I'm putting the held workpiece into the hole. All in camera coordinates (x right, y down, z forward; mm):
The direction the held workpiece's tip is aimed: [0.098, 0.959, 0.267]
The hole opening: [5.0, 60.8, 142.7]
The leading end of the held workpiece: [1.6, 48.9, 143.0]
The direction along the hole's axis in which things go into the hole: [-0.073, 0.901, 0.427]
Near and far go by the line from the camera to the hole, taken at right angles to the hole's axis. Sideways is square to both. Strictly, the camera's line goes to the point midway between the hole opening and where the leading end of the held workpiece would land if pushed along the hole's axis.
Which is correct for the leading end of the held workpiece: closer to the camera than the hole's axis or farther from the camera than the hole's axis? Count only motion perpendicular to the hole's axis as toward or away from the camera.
Farther
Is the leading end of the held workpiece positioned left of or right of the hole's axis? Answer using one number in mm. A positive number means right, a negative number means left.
-4.7
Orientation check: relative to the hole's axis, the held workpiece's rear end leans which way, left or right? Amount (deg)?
11° left
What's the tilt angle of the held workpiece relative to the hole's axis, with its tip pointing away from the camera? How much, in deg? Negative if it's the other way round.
-9
